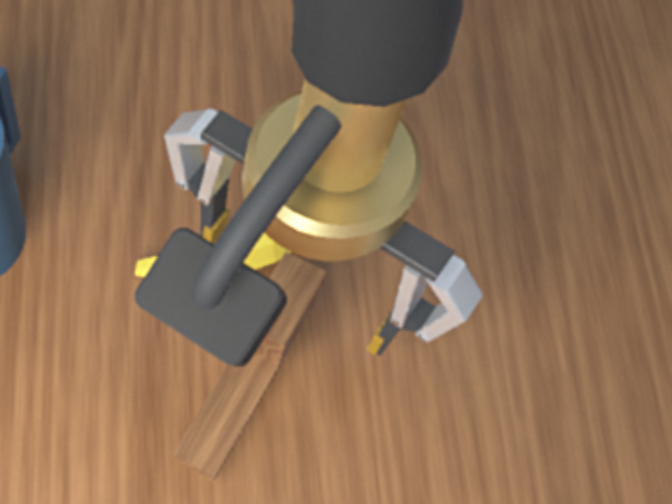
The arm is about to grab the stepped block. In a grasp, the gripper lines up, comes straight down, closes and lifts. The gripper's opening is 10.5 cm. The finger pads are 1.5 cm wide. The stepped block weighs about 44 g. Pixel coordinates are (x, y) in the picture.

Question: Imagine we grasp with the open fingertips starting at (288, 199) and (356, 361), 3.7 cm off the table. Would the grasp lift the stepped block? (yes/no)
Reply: no
